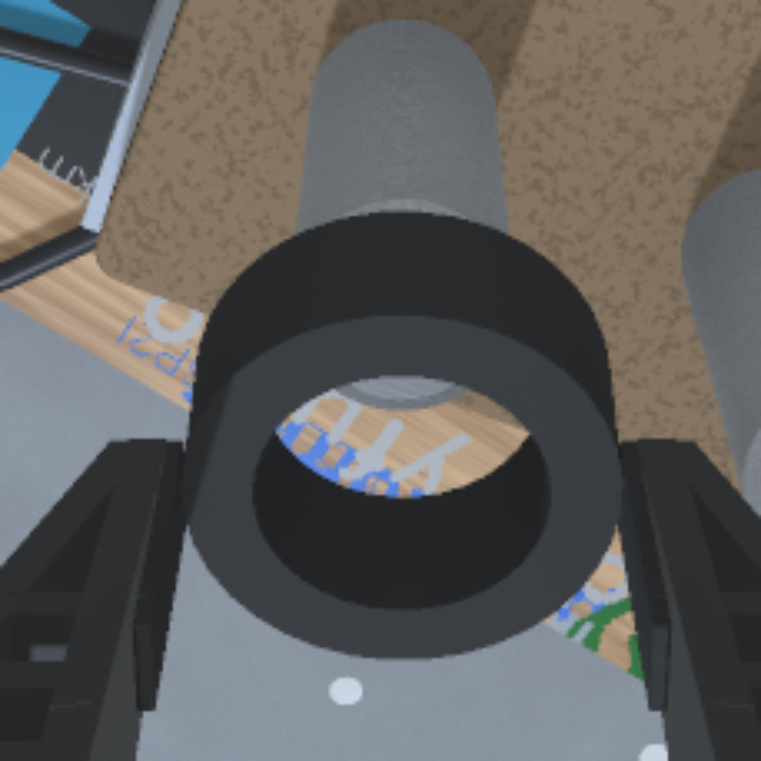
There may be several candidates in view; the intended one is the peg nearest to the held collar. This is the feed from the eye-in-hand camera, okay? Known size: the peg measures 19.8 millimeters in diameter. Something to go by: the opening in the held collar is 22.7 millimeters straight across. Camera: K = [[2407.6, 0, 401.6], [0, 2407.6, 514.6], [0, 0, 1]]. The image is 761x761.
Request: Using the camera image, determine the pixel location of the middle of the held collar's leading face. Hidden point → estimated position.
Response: [402, 386]
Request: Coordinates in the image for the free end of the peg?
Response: [402, 316]
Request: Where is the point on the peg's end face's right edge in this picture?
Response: [493, 316]
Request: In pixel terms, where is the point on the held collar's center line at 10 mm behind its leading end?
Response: [402, 463]
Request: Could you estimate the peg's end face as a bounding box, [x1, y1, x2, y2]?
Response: [310, 230, 493, 399]
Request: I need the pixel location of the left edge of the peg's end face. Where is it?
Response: [310, 316]
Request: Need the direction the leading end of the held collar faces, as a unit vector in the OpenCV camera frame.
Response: [0.00, -0.63, 0.78]
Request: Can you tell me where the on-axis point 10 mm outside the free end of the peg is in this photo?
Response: [402, 363]
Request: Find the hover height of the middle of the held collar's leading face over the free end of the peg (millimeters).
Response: 14.9
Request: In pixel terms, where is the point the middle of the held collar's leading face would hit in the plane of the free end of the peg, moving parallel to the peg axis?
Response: [402, 314]
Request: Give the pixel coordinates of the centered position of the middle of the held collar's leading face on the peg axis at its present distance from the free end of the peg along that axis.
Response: [402, 388]
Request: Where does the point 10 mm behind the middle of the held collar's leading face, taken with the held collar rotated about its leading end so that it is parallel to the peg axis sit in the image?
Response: [402, 440]
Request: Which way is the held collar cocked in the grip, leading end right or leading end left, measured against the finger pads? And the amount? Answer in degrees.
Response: 0°
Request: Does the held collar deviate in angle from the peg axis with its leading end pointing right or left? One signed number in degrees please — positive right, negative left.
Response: 0
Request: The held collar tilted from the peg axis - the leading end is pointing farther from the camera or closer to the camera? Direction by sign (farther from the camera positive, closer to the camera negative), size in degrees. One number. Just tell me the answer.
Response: -12
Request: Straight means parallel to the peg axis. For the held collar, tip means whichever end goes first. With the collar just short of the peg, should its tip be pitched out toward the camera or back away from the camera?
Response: Back away from the camera
